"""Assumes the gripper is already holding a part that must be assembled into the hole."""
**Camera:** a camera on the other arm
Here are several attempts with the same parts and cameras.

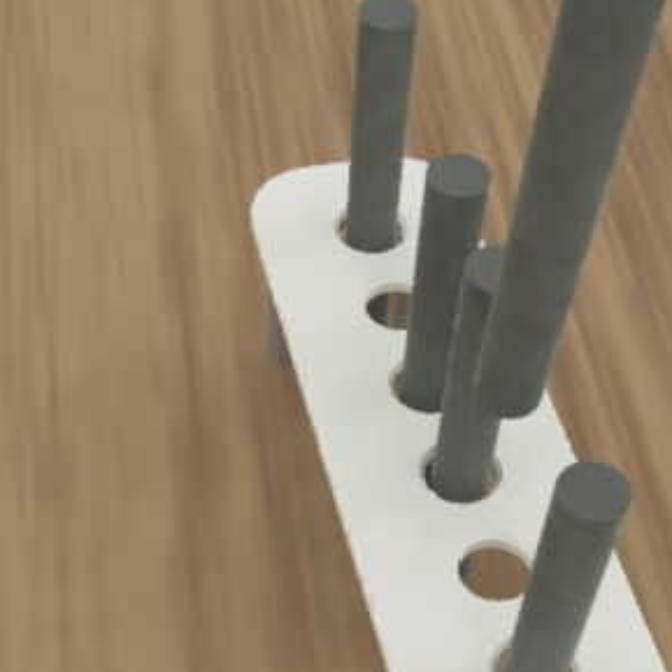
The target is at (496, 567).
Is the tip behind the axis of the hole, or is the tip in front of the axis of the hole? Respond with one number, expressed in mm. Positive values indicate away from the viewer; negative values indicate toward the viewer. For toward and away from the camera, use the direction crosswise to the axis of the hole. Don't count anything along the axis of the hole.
1.2

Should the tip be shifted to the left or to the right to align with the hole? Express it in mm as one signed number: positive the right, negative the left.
3.4
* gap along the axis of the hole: 30.2 mm

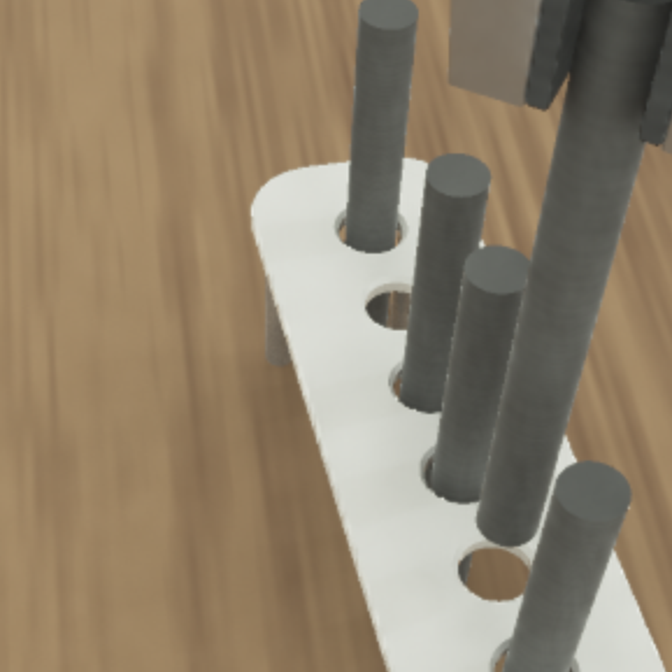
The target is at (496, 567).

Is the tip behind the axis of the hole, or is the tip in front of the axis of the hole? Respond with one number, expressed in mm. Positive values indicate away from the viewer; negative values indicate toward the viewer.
0.0

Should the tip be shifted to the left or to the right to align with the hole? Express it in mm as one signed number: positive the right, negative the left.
0.0
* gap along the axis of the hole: 9.4 mm

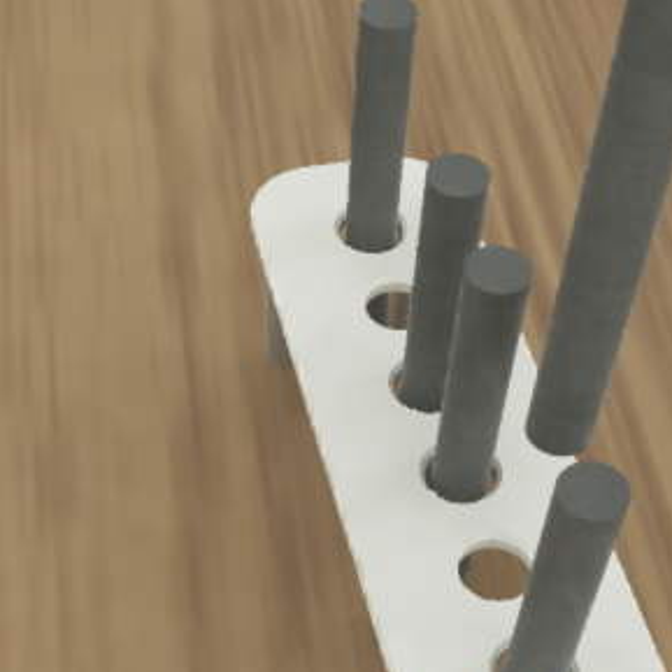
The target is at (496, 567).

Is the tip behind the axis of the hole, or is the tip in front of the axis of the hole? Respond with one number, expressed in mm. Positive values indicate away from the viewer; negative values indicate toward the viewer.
2.0

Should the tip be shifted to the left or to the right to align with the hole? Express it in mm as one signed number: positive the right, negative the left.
-3.2
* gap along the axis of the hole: 24.8 mm

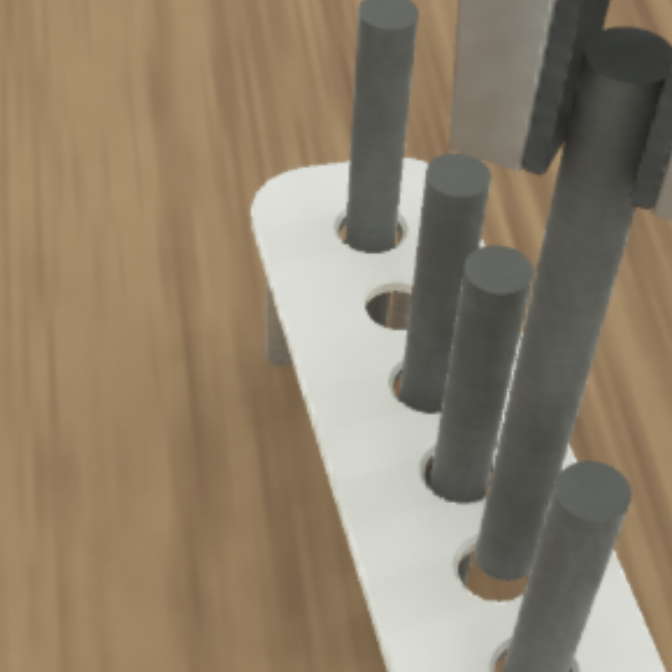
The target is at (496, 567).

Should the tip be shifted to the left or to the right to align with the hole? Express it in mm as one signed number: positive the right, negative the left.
-0.7
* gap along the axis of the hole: 2.5 mm

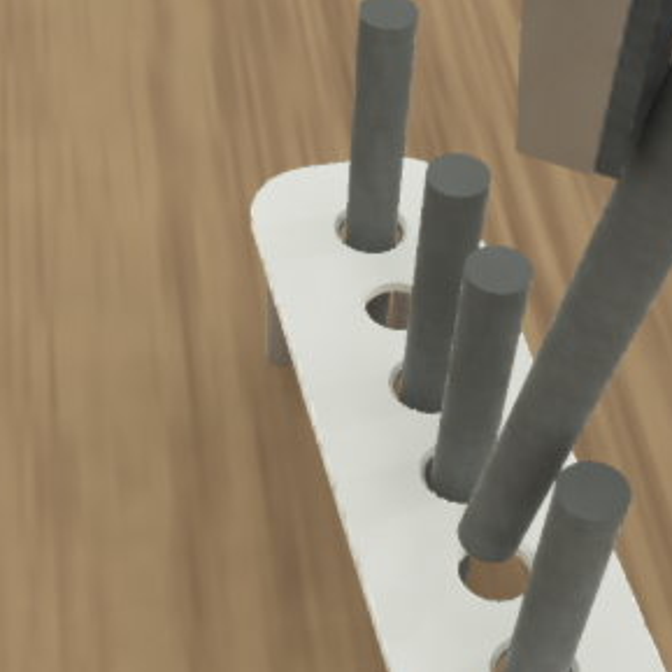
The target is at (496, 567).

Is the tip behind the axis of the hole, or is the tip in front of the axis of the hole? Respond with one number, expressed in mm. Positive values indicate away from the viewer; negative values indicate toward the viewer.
-3.4

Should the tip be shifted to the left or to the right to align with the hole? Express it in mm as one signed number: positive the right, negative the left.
1.9
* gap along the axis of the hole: 10.2 mm

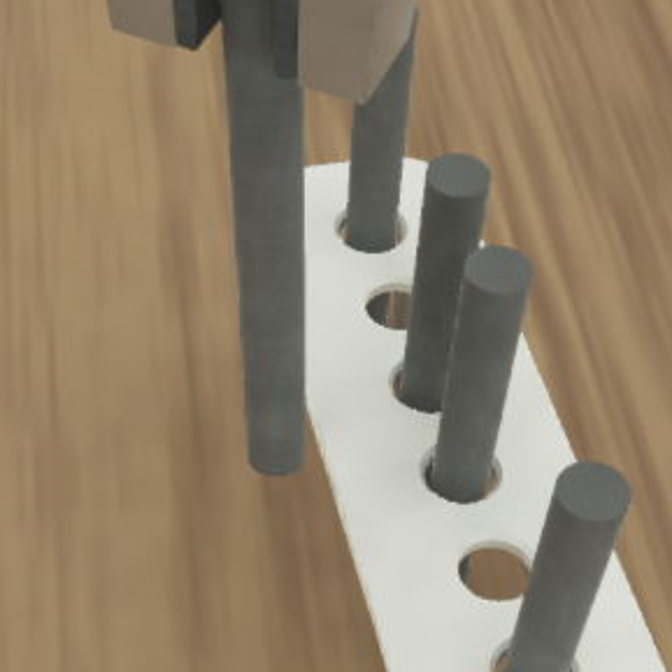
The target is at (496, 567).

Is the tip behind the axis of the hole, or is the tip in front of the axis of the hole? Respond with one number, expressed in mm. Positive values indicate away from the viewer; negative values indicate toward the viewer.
12.2

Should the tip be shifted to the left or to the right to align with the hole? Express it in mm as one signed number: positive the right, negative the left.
30.2
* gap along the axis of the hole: 2.8 mm

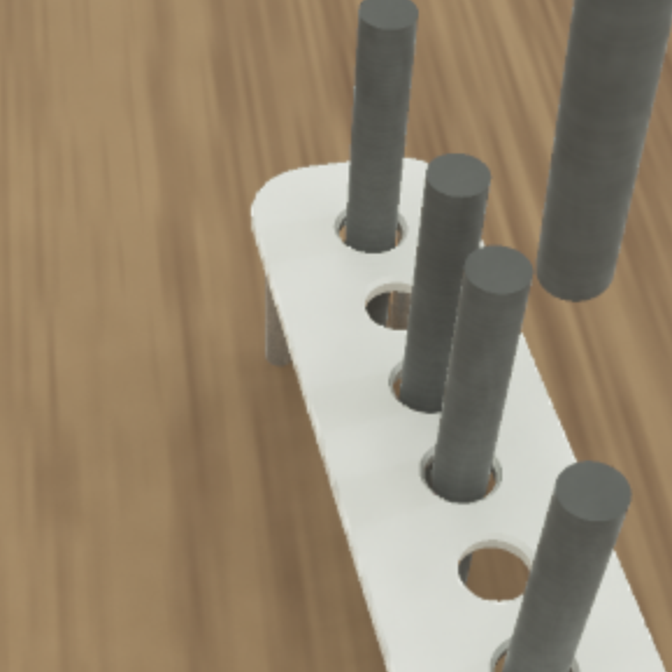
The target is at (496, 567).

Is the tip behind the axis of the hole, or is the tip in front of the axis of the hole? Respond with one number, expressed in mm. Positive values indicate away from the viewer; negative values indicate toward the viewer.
2.1

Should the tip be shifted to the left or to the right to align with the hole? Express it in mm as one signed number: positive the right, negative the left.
-0.5
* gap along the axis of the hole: 47.5 mm

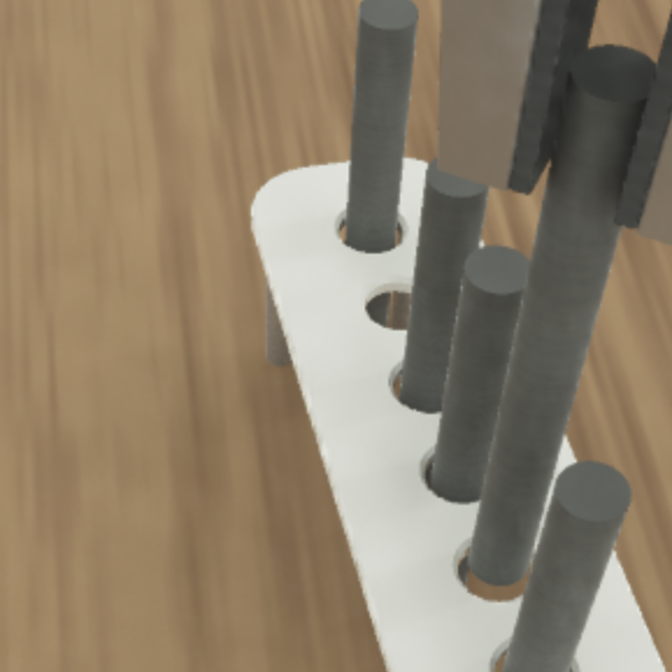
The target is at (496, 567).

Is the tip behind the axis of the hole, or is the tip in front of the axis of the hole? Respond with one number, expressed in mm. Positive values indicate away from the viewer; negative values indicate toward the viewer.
0.5

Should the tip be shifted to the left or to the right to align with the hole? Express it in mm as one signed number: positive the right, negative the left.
-0.1
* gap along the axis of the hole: 0.7 mm
